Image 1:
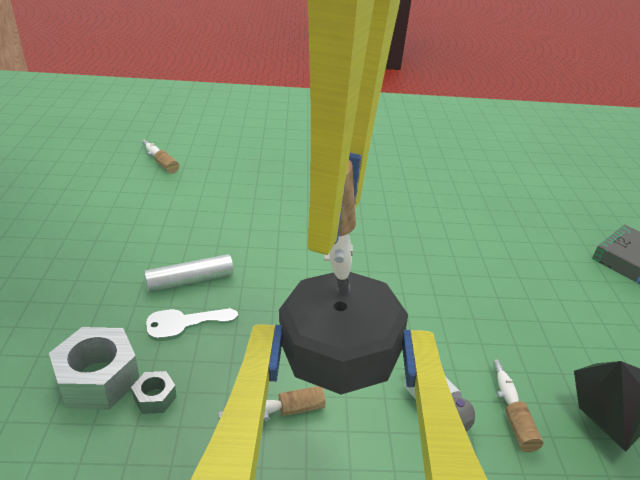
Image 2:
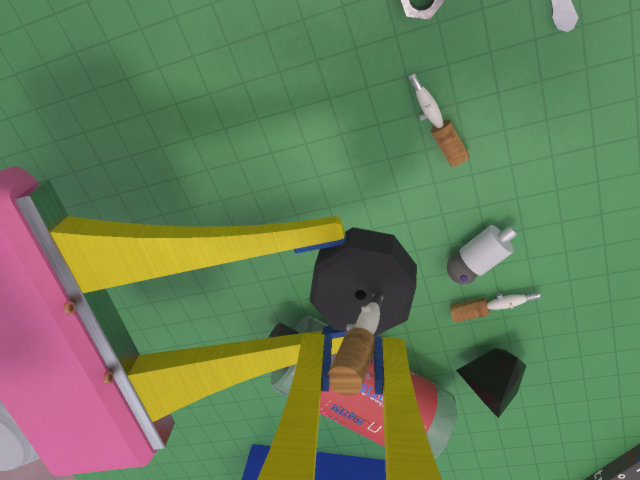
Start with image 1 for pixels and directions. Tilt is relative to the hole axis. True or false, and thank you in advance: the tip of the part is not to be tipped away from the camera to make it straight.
True

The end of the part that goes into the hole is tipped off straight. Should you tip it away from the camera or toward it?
toward

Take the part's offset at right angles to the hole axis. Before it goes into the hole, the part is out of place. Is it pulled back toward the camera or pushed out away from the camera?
Pushed out

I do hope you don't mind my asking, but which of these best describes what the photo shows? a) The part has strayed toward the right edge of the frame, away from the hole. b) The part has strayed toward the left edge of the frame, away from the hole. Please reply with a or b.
a

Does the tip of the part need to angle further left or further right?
Further left

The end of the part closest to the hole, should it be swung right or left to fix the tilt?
It should be swung left.
